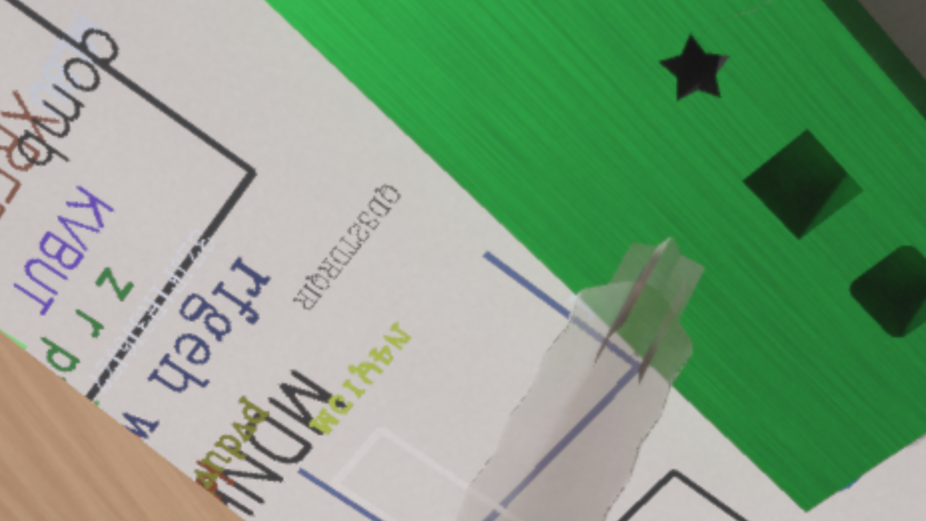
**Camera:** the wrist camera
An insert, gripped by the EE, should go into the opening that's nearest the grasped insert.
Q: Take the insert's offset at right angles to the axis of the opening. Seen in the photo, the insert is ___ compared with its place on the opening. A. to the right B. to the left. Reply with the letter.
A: A
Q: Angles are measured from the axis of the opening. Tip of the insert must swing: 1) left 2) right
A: 1
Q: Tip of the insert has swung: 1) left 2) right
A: 2
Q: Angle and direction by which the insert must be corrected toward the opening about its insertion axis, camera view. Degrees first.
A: 18° counterclockwise
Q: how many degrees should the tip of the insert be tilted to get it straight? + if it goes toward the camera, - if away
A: -17°
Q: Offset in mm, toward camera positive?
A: -2.8 mm
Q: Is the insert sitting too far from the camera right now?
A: Yes
